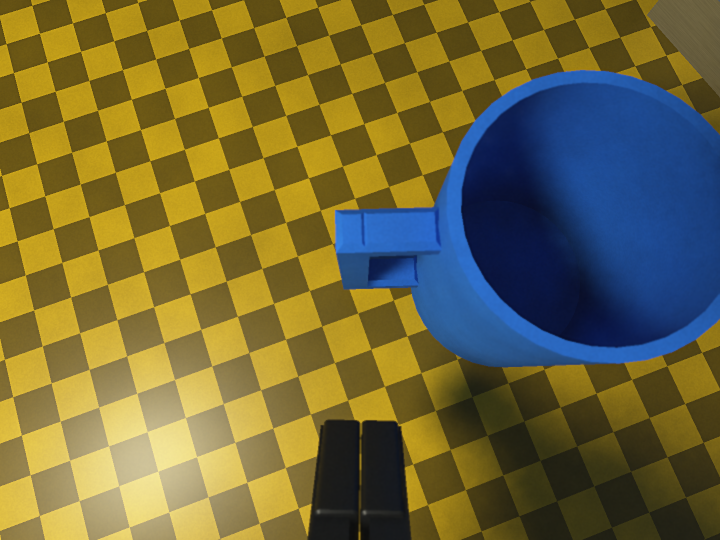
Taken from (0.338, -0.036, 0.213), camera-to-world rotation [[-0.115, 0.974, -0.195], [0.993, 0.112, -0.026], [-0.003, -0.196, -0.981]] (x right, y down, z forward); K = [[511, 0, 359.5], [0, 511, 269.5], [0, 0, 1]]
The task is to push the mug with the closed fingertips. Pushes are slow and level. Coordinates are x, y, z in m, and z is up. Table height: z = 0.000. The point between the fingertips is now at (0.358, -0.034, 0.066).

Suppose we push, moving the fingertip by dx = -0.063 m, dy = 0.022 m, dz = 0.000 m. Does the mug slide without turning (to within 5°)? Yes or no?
No

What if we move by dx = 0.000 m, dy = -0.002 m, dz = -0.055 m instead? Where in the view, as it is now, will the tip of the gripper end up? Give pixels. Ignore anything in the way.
(355, 427)

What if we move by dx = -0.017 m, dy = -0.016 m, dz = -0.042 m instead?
(322, 377)

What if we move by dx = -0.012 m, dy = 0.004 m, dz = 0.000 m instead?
(378, 405)

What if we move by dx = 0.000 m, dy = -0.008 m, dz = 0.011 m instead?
(329, 452)
